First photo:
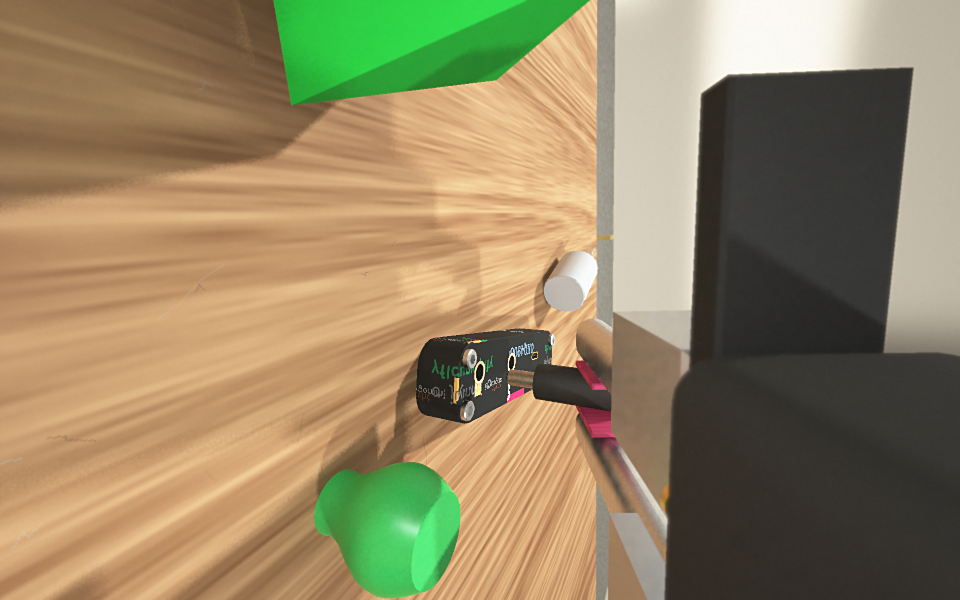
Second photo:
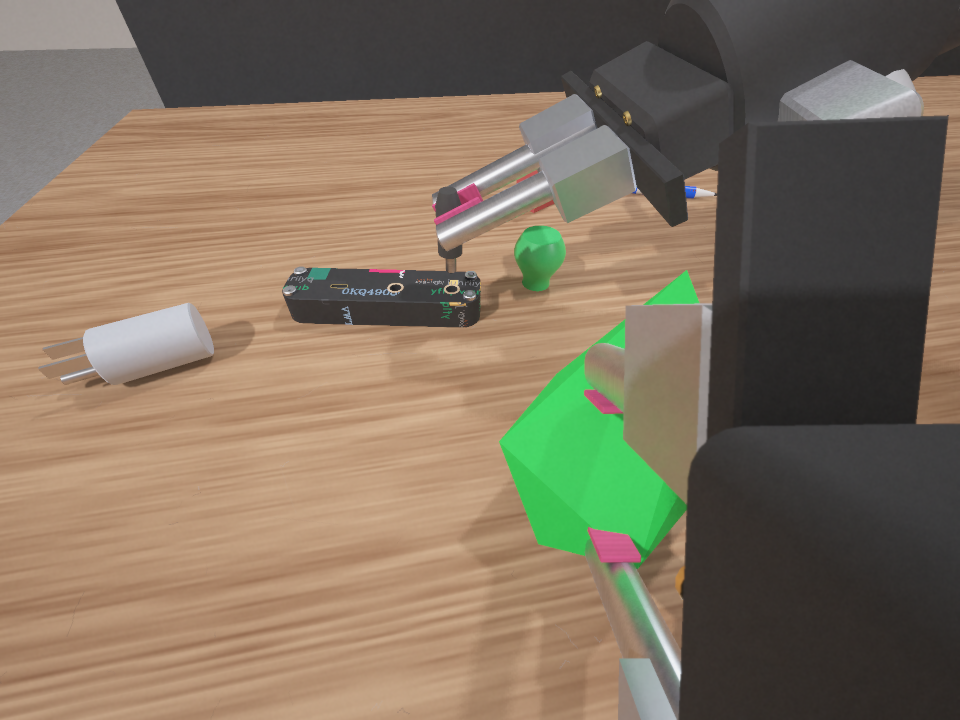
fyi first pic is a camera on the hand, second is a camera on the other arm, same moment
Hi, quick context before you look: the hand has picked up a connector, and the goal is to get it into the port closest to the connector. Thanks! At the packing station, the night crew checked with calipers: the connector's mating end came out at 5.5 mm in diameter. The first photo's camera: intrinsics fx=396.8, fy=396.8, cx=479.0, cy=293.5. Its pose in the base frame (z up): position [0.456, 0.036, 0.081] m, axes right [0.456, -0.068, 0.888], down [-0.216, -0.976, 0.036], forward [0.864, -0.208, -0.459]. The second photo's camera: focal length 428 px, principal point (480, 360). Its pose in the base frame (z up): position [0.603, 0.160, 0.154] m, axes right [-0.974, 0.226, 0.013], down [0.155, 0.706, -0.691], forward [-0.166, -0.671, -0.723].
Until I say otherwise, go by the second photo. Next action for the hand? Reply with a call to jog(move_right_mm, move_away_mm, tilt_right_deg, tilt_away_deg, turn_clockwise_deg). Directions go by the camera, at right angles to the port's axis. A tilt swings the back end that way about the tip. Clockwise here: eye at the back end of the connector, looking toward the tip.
jog(-0.1, 0.0, 0, 0, 0)
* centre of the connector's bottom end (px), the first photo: (508, 376)
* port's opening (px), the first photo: (479, 372)
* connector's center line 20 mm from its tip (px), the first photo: (565, 384)
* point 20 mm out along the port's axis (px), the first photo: (532, 380)
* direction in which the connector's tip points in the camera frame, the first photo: [-0.89, -0.04, 0.46]
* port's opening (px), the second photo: (451, 289)
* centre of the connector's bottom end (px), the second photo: (451, 271)
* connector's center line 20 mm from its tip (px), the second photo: (449, 235)
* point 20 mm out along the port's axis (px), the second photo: (450, 256)
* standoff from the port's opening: 11.3 mm
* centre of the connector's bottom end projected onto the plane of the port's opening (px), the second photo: (452, 289)
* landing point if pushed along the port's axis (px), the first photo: (479, 372)
